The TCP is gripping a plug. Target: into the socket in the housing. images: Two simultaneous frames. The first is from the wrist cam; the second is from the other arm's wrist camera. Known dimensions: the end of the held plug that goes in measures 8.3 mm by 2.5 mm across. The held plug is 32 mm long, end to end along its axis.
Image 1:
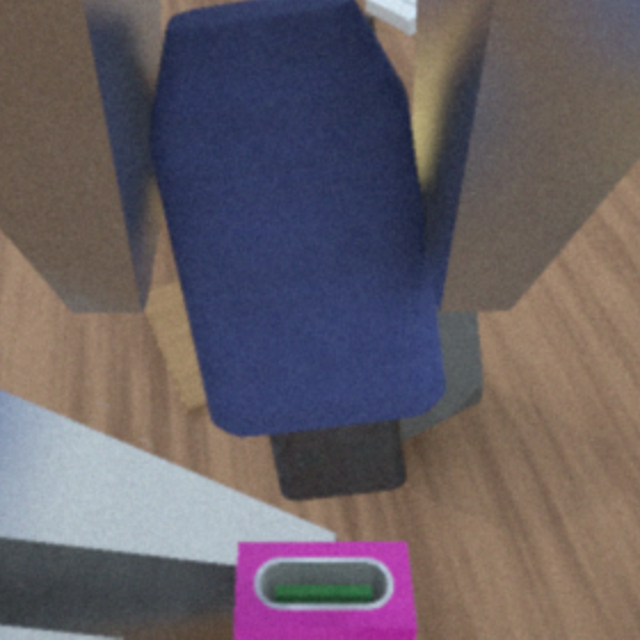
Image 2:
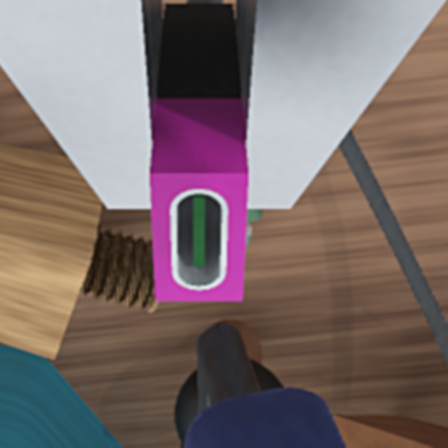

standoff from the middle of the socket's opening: 8.9 mm
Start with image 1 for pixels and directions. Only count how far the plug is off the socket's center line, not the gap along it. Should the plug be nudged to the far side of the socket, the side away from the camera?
No
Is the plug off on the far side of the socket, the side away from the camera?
Yes
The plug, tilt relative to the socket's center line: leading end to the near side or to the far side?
near side
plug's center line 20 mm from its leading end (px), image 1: x=294, y=208
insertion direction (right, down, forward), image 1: [0.01, 0.86, 0.52]
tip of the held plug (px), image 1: x=343, y=485
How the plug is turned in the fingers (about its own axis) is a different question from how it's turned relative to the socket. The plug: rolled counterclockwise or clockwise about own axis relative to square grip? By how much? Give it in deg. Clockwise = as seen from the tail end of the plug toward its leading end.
clockwise, 0.8 degrees
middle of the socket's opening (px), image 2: x=199, y=241
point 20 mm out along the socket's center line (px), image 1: x=327, y=378
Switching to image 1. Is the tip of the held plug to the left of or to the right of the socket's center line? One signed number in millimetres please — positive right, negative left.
1.2
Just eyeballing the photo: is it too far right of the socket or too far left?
It's too far right.
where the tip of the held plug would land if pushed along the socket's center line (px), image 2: x=215, y=254
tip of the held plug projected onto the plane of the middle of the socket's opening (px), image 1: x=340, y=568
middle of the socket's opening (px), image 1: x=323, y=583
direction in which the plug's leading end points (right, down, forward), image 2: [-0.21, -0.39, 0.90]
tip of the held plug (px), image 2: x=218, y=376
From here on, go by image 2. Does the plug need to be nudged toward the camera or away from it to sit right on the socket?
Toward it
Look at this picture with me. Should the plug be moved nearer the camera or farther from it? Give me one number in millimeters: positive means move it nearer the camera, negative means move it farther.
+1.3 mm
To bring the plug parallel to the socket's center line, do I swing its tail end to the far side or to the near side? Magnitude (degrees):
far side, 8.8 degrees
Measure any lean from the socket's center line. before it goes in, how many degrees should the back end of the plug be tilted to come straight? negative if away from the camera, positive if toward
-8.8°
